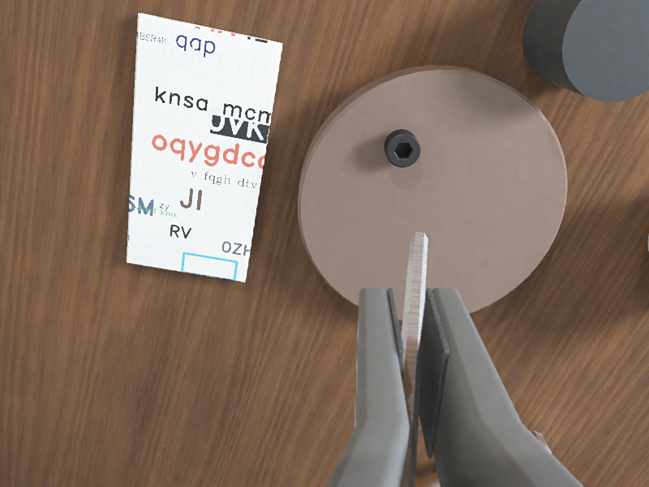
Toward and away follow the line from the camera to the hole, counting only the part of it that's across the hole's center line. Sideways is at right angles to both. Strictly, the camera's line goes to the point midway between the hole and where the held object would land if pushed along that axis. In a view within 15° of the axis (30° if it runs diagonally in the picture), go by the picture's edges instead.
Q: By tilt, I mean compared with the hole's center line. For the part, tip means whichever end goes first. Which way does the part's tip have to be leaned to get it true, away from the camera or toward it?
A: Away
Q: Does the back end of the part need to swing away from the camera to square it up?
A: No
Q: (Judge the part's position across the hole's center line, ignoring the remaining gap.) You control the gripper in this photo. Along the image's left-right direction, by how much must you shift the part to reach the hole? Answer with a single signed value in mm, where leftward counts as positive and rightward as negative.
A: -5.8 mm
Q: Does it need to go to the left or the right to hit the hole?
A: right
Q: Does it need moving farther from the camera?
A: No.
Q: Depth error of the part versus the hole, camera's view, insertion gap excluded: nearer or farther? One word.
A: farther
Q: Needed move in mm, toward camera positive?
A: 10.4 mm
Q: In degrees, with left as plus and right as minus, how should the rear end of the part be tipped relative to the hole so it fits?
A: -16.0°
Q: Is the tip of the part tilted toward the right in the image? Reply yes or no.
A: yes
